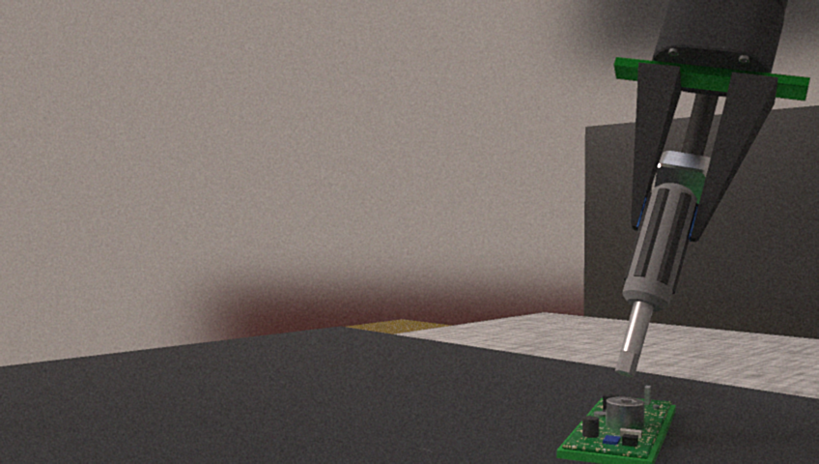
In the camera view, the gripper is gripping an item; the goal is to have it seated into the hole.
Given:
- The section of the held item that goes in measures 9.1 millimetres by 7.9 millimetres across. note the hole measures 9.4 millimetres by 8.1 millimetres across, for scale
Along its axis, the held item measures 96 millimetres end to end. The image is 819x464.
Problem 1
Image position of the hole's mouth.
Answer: (625, 400)
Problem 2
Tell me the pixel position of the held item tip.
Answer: (624, 374)
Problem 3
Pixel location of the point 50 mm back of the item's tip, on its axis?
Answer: (652, 275)
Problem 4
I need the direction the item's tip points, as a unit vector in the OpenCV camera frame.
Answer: [-0.34, 0.90, -0.28]
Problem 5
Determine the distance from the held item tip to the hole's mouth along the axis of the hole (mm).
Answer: 13.3 mm
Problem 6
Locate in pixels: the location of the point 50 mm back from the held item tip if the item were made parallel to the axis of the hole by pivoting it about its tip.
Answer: (625, 266)
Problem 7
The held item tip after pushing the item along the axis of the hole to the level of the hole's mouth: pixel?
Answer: (624, 403)
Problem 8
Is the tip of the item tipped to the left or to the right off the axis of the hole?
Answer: Left
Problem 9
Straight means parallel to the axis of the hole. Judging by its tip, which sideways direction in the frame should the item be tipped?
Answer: Right
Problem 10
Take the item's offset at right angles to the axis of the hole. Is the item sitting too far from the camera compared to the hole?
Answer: No
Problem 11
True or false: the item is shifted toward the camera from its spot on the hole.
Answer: True
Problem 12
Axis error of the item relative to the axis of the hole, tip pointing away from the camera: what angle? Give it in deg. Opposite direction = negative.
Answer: -23
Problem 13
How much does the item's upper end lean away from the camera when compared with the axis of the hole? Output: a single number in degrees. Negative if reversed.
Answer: +23
